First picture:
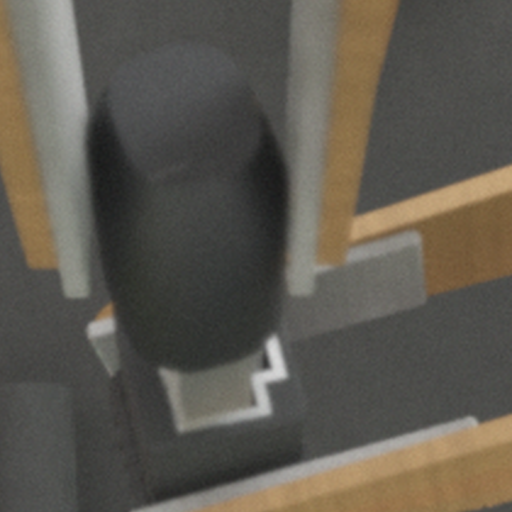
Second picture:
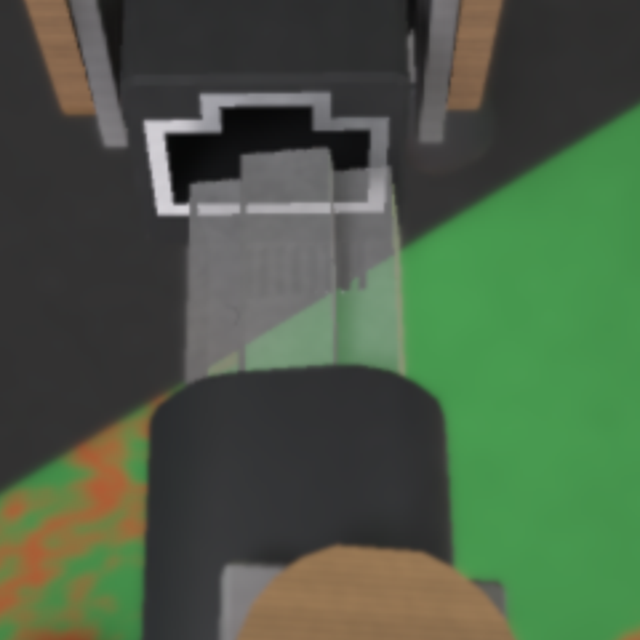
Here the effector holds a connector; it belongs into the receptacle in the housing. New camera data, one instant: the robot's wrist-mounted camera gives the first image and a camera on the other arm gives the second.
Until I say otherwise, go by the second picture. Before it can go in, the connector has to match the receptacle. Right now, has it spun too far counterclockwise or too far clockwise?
counterclockwise
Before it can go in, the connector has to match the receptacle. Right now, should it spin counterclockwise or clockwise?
clockwise
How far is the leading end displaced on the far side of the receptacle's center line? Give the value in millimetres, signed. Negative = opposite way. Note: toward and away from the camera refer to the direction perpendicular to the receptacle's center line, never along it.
1.4
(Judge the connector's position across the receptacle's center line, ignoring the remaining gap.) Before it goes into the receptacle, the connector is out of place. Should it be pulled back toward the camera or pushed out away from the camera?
Pulled back
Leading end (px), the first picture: (196, 367)
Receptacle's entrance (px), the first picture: (208, 357)
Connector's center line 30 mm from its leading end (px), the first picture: (187, 184)
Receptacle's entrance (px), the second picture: (268, 167)
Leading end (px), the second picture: (297, 206)
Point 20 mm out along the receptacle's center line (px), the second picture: (269, 466)
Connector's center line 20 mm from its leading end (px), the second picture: (300, 508)
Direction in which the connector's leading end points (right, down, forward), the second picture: [-0.02, -0.88, 0.48]
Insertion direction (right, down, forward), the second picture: [-0.02, -0.88, 0.48]
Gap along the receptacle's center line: 1.8 mm
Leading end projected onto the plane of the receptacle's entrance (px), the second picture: (296, 182)
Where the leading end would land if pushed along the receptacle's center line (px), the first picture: (196, 376)
